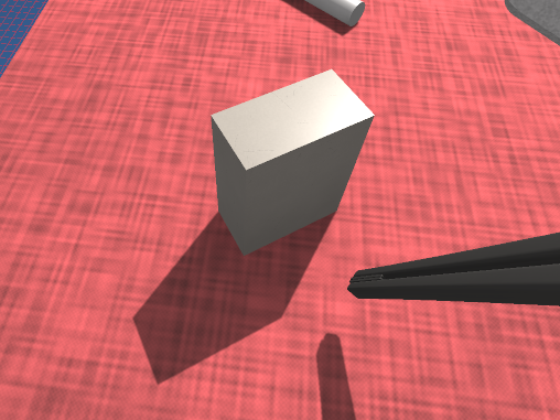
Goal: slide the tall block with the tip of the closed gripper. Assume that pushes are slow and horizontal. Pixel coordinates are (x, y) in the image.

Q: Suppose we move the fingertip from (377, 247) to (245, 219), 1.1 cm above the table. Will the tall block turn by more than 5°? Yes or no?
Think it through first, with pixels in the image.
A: In the image, it goes mostly left.
The center of mass is at (283, 170). Projected to the push's height, it's at (279, 199).
The push's line passes below the center of mass.
Pushing left, below the center of mass, turns it clockwise.
Answer: Yes
